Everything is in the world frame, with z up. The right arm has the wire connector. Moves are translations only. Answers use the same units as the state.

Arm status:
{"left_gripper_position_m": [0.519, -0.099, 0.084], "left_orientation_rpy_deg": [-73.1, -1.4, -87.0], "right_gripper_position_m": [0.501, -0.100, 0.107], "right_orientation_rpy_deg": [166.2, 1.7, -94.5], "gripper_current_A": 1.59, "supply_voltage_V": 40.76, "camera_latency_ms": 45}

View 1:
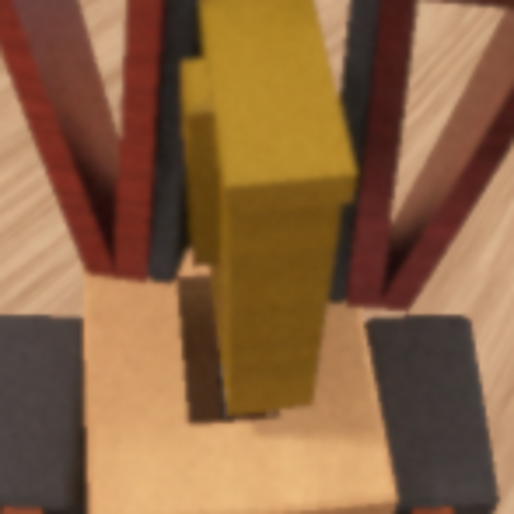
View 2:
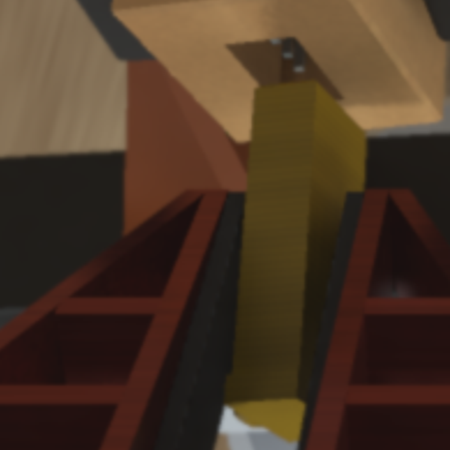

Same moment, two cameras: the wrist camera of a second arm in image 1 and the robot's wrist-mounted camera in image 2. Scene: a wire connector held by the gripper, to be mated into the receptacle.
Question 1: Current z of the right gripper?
0.107 m
